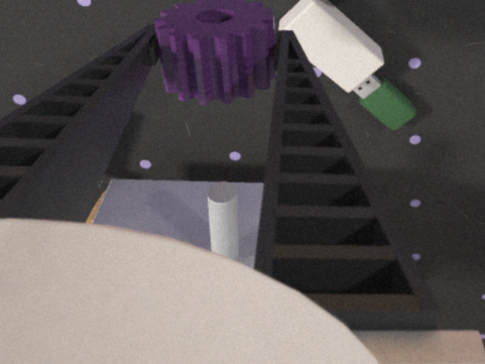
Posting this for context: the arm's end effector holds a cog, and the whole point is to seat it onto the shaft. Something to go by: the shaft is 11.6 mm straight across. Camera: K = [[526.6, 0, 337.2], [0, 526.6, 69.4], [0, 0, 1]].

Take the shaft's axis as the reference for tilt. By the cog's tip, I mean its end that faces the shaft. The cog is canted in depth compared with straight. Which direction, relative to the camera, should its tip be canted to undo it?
Away from the camera
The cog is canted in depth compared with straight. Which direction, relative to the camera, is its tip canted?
Toward the camera
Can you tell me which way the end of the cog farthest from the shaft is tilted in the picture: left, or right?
Left
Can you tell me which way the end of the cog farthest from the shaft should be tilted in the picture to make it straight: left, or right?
Right
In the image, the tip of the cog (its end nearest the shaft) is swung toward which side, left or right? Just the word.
right
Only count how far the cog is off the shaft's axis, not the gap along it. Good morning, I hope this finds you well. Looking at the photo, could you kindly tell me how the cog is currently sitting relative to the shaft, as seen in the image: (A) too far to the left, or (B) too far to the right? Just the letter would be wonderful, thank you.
B
